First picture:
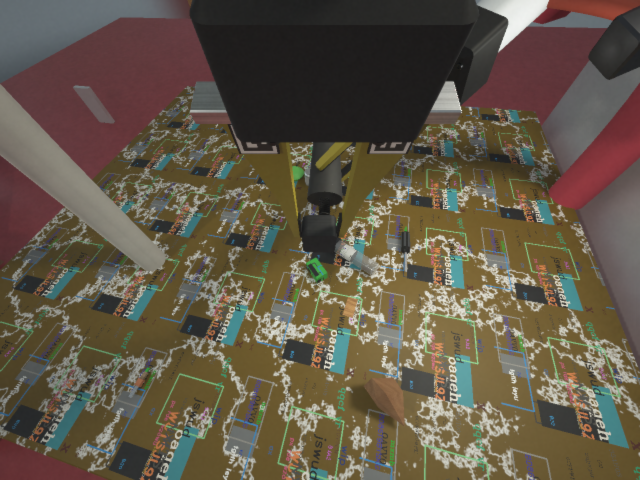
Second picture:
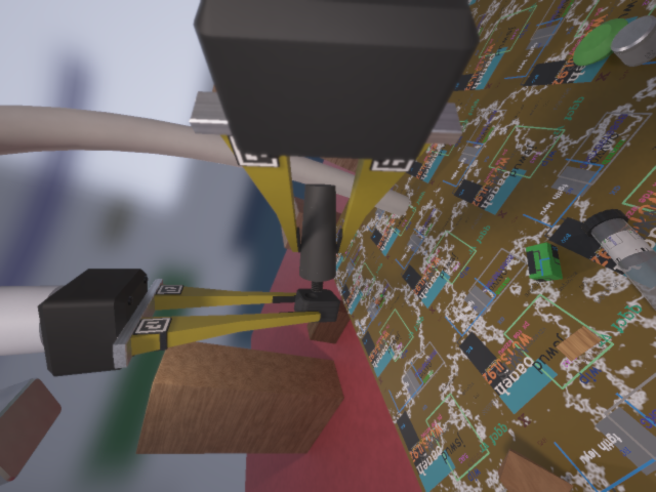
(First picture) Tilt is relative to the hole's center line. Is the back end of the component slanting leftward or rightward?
It slants rightward.
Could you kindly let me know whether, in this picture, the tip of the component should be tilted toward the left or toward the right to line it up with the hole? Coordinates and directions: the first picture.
The tip should be tilted toward the right.
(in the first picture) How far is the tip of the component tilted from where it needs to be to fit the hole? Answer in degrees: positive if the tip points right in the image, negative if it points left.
-2°
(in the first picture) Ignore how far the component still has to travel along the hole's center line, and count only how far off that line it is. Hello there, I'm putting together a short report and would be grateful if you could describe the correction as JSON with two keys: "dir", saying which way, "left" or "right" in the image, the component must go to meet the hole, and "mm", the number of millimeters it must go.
{"dir": "left", "mm": 1.8}
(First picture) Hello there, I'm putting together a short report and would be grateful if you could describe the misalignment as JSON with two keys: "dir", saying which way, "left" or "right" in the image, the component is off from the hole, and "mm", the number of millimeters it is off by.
{"dir": "right", "mm": 1.8}
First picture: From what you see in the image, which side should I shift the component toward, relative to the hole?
The left
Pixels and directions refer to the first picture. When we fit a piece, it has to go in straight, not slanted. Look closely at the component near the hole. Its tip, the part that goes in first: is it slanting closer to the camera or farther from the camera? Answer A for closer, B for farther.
B
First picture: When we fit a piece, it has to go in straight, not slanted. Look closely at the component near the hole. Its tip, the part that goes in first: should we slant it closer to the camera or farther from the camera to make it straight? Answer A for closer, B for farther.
A
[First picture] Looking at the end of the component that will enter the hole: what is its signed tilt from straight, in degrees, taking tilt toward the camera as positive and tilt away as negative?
-9°
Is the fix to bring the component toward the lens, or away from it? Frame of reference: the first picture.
Toward the lens, 3.2 mm.
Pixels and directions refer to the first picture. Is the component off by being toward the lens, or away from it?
Away from the lens, 3.2 mm.
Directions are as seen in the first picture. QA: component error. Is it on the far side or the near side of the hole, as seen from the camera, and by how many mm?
Far side, 3.2 mm
